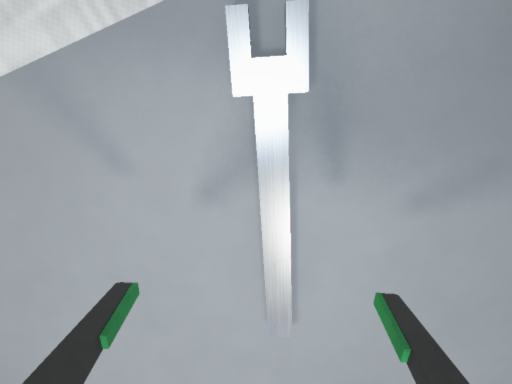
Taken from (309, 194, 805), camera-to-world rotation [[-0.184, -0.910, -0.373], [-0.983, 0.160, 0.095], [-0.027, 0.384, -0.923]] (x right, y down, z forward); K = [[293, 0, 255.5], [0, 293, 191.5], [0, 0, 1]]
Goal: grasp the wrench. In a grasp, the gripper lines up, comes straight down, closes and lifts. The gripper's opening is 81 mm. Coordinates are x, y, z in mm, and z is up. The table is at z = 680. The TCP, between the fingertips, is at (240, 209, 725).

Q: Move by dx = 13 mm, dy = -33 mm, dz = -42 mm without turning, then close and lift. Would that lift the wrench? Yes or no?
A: Yes

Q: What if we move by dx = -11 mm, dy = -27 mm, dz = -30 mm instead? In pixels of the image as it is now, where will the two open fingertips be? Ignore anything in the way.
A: (230, 253) and (413, 260)

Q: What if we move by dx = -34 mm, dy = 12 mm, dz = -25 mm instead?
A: (159, 310) and (331, 317)
